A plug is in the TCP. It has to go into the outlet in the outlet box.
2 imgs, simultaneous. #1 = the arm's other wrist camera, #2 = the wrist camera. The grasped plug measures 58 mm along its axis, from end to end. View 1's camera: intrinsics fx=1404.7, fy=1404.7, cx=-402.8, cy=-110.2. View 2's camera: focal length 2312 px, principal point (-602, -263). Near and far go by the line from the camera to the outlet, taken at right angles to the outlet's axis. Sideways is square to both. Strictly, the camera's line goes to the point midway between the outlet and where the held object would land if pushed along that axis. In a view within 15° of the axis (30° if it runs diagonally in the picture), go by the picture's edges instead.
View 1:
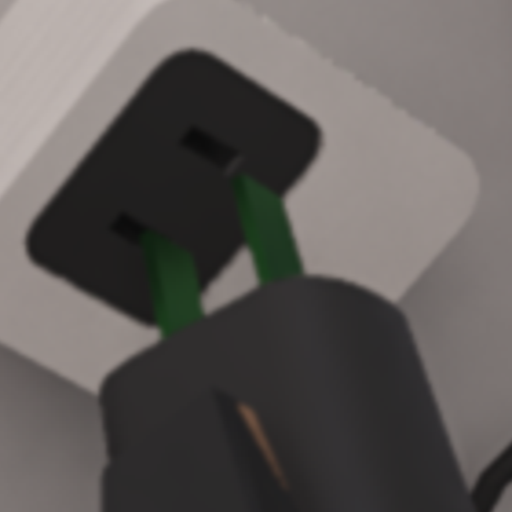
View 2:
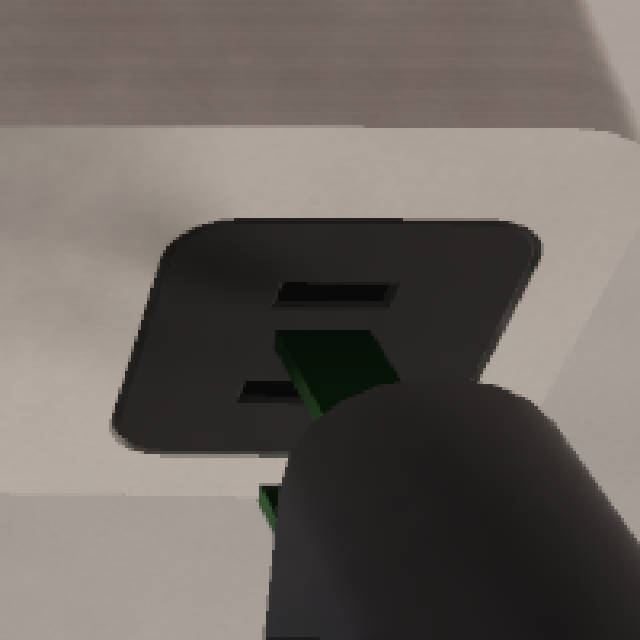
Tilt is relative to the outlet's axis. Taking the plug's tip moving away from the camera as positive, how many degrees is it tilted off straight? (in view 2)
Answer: 23°

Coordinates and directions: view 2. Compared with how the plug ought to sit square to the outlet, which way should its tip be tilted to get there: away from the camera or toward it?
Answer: Toward it

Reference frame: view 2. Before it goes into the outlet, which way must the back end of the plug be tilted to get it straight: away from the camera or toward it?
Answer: The back end must be tilted 23° away from the camera.

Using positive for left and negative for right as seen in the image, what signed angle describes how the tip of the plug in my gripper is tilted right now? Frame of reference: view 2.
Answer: 9°

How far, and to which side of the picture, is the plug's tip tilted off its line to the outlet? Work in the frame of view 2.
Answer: 9° to the left

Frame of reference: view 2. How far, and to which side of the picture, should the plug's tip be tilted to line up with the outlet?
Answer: 9° to the right

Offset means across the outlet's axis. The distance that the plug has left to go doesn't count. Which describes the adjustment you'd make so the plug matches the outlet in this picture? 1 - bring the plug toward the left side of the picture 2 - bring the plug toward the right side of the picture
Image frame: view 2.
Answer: 2

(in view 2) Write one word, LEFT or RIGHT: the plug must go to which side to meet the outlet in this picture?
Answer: RIGHT
